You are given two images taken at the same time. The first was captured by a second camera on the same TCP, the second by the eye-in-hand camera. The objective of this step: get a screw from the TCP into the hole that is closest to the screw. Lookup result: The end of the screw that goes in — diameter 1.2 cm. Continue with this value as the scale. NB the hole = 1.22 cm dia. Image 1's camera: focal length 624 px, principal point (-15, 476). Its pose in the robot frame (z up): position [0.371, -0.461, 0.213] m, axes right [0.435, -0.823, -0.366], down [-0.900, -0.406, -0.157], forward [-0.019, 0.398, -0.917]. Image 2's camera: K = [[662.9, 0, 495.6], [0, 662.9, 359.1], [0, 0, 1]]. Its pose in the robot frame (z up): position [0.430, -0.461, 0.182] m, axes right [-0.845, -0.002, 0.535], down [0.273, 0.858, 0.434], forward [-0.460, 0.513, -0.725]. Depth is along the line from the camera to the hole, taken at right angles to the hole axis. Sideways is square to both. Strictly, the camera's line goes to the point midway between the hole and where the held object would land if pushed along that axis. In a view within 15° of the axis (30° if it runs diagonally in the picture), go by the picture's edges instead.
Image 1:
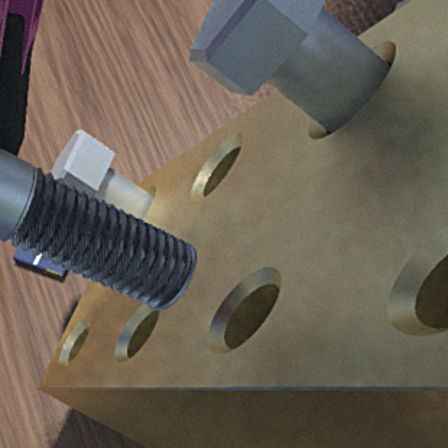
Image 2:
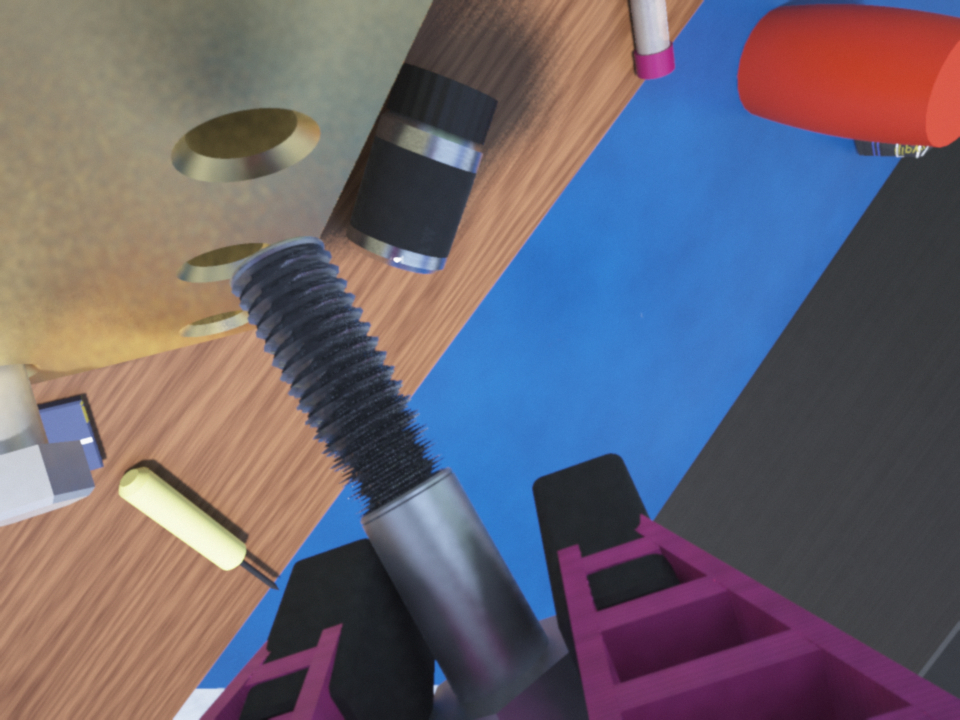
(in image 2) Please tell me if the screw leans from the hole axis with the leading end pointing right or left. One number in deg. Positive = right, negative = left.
-10
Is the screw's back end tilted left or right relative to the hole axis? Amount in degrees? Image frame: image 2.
Right, 10°
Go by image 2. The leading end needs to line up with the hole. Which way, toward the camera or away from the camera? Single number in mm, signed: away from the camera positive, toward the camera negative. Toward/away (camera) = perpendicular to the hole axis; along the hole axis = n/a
-4
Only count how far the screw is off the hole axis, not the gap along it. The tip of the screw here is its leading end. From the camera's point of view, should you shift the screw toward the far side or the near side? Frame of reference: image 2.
The near side
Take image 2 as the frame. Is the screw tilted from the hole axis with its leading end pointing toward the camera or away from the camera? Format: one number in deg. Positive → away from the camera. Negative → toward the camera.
4
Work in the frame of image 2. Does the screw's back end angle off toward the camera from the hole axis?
Yes
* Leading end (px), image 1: (174, 277)
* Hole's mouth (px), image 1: (242, 310)
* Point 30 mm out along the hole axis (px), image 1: (98, 218)
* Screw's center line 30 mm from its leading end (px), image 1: (21, 205)
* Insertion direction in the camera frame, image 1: [0.87, 0.41, 0.28]
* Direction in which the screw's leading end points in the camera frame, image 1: [0.90, 0.26, 0.36]
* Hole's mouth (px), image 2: (248, 148)
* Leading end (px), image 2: (276, 262)
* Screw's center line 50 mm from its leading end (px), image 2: (493, 650)
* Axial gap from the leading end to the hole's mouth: 12 mm
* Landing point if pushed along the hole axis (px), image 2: (243, 165)
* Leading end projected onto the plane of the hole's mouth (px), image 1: (228, 312)
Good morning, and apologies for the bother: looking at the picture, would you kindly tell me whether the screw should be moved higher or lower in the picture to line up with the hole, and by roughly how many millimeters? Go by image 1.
Higher, by 1 mm
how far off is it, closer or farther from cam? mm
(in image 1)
farther, 4 mm
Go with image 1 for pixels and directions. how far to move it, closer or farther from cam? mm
closer, 4 mm
